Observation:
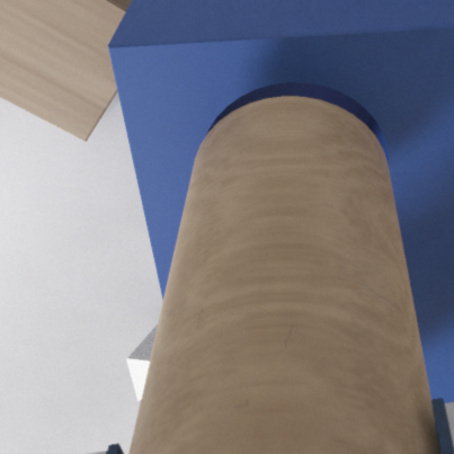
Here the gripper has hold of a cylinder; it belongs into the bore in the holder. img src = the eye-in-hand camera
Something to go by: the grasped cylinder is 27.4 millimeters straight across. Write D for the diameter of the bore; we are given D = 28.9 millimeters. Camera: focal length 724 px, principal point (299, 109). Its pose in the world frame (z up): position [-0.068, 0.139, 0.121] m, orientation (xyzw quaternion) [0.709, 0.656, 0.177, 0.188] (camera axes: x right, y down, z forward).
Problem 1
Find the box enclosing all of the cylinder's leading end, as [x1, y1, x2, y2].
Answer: [193, 96, 388, 256]
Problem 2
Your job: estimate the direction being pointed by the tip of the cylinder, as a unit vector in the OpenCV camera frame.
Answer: [0.00, -0.50, 0.87]
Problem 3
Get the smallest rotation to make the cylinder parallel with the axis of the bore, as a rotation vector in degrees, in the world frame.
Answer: [0, 0, 0]
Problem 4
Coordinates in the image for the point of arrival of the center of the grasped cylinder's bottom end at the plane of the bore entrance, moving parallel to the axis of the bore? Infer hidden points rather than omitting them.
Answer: (291, 144)
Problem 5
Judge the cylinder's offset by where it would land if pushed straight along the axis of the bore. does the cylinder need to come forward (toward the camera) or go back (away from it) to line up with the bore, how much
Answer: back, 3.8 mm
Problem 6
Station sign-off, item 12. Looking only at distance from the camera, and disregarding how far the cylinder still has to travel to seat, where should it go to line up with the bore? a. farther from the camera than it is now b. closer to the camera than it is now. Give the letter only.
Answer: a
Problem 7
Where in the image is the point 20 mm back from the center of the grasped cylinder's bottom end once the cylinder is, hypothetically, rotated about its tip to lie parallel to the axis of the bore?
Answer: (289, 282)
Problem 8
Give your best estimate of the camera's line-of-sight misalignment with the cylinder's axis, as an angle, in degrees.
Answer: 36
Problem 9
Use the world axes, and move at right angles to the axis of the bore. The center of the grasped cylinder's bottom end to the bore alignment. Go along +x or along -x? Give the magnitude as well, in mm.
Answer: 3.9 mm +x
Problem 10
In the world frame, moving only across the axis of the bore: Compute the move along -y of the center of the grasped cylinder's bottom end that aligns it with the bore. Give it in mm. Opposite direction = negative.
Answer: -0.2
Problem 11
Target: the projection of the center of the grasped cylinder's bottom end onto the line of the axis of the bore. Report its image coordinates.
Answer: (294, 203)
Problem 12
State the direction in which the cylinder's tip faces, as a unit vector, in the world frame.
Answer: [0.00, 0.00, -1.00]
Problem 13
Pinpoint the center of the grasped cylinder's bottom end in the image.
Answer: (291, 181)
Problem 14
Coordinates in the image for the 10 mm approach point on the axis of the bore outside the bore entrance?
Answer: (294, 204)
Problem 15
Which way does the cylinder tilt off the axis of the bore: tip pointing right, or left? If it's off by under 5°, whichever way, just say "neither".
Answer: neither
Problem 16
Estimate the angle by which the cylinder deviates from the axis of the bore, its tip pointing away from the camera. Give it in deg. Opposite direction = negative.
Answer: 0
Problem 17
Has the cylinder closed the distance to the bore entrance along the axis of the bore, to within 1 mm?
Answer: No
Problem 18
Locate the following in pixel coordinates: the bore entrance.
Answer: (295, 165)
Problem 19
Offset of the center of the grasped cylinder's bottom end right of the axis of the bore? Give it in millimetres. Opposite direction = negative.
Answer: -0.6
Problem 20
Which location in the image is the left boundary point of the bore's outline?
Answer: (201, 164)
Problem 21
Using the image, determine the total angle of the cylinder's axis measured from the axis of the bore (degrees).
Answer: 0
